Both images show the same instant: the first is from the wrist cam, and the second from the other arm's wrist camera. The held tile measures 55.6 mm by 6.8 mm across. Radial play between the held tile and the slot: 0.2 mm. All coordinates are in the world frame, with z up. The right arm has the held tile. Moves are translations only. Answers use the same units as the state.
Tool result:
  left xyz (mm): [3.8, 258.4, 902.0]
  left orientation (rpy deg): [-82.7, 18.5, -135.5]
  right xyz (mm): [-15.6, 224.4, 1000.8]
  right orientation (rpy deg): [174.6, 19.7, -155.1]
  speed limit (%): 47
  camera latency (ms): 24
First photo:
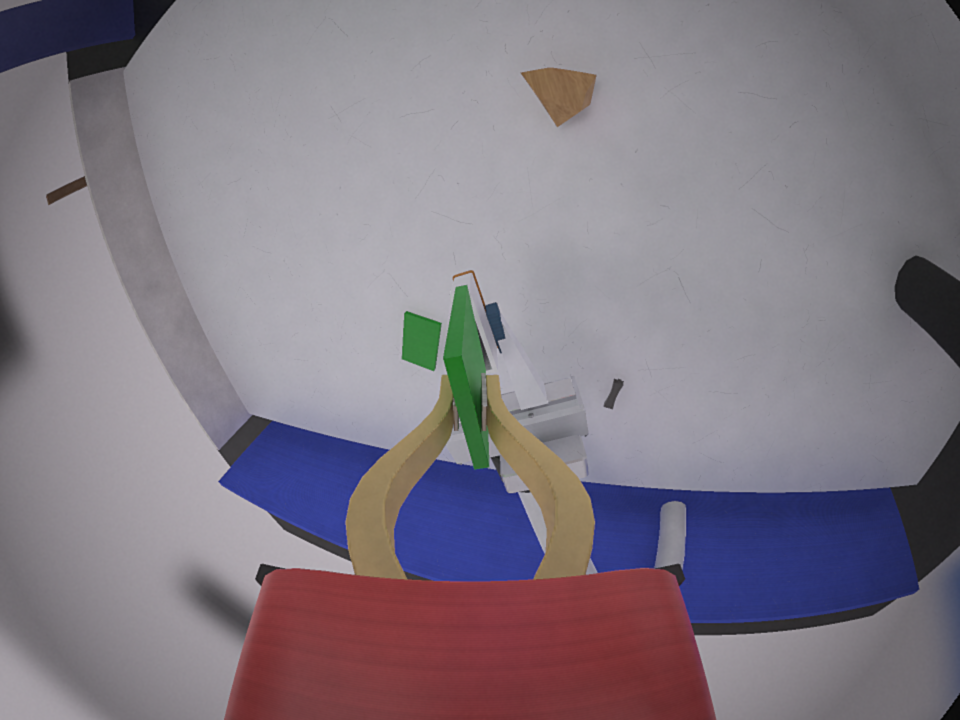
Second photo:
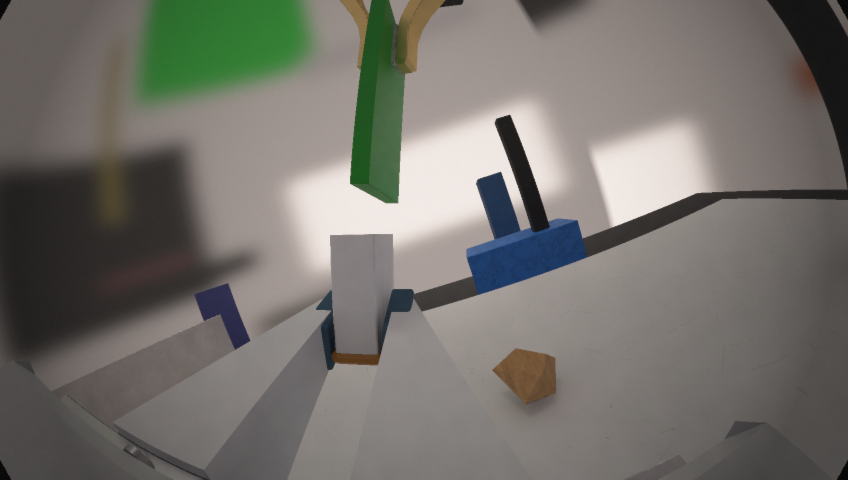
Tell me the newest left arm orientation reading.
[-82.7, 18.5, -135.5]

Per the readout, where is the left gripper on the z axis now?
902.0
